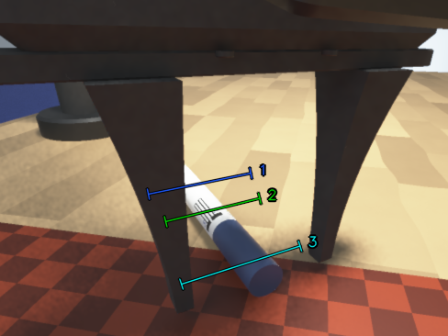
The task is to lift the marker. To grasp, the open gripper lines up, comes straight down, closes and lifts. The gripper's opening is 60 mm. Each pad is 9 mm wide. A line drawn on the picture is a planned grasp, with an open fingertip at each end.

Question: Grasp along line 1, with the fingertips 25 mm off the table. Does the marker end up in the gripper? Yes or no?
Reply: No
